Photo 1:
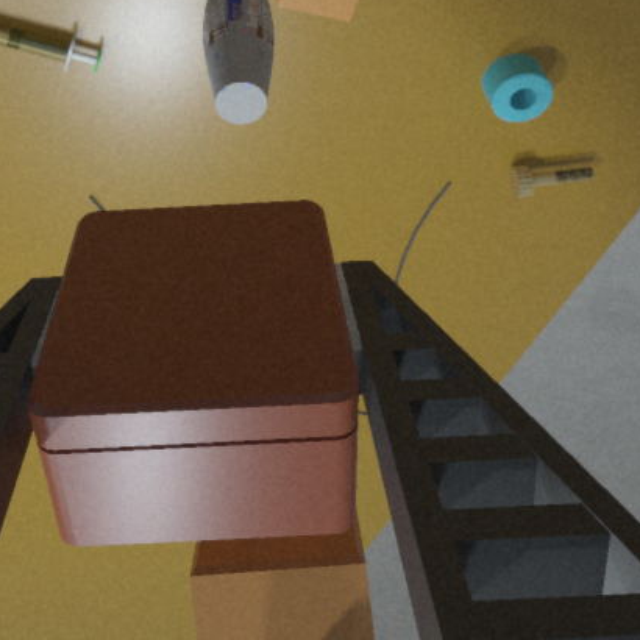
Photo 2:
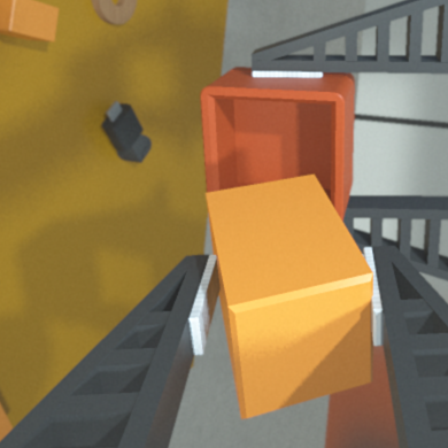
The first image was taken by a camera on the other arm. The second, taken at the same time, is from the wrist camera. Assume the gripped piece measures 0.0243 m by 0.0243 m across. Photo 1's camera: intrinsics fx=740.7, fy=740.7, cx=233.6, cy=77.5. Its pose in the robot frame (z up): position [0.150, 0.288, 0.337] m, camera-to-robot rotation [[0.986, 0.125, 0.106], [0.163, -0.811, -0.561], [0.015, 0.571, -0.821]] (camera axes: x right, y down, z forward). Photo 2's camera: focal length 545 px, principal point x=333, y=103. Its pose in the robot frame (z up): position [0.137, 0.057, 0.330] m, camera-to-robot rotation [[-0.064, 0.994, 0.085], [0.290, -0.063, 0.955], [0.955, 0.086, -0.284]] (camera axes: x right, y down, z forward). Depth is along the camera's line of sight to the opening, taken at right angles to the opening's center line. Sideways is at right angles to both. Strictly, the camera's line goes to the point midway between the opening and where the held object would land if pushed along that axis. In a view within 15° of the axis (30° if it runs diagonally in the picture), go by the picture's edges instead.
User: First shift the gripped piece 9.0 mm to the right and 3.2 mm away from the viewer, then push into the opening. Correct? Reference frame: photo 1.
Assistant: Not yet. That move goes the wrong way. Tilt the gripped piece's rear end 2 degrees to the left and 26 degrees away from the viewer, pivoting on its tip. Roll it 2 degrees clockwise, as seen from its rear end. Shift the gripped piece 9.0 mm to the left and 3.2 mm away from the viewer. Then guide it straight in.

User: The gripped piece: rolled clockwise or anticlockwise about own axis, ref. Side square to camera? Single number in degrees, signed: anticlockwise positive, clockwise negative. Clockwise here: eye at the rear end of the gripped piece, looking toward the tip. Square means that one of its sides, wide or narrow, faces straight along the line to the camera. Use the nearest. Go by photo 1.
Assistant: +4
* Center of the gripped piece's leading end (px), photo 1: x=277, y=511
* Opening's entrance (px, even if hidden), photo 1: x=209, y=413
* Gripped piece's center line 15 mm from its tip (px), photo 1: x=288, y=608
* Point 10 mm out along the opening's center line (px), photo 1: x=213, y=459
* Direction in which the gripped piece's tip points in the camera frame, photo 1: [-0.12, -0.99, 0.00]
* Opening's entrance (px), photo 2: x=272, y=159
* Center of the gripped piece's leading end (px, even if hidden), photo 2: x=264, y=227
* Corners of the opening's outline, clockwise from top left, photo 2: x=212, y=99, x=330, y=105, x=330, y=216, x=218, y=207
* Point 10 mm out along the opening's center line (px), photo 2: x=261, y=174
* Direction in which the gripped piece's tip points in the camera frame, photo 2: [-0.30, -0.34, 0.89]
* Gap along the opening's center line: 18.9 mm
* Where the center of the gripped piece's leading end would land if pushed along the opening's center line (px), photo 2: x=283, y=191
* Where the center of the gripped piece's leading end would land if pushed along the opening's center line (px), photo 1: x=273, y=427
